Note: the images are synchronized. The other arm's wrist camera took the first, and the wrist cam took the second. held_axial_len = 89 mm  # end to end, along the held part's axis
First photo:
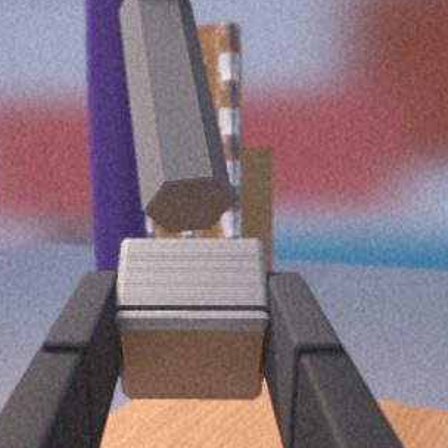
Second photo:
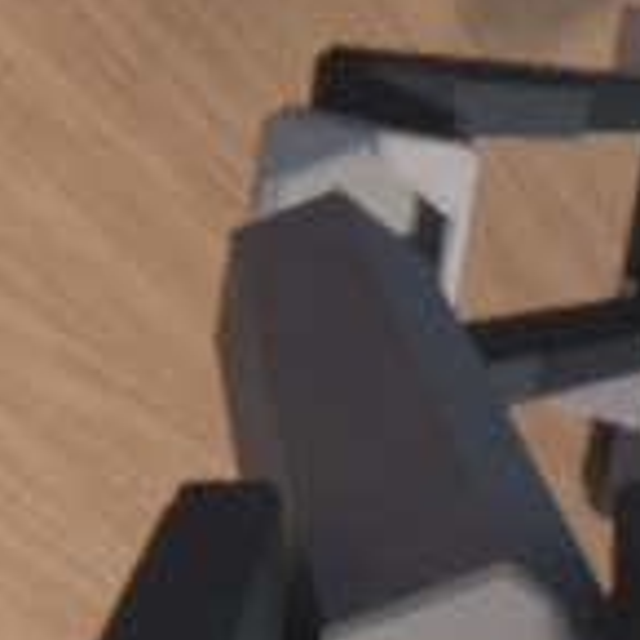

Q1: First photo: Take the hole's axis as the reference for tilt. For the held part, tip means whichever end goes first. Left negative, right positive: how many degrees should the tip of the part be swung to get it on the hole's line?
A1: -8°
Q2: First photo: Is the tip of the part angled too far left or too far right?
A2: Too far right
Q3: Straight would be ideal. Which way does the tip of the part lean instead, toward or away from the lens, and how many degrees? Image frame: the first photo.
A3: Away from the lens, 11°
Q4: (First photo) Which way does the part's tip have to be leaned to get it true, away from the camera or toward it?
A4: Toward
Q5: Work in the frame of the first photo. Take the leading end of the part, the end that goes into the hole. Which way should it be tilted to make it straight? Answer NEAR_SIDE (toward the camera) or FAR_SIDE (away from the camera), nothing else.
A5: NEAR_SIDE
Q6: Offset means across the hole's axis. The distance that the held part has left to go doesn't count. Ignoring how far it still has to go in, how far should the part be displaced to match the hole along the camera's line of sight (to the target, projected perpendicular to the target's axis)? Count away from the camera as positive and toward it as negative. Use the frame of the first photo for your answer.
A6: -2.2 mm
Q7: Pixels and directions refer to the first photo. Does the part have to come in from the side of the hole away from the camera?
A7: Yes
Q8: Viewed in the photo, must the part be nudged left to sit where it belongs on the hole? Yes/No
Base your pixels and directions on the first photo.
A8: No
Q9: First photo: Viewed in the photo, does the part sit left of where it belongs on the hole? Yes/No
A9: Yes
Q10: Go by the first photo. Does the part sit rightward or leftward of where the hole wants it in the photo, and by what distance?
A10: Leftward, 0.7 mm
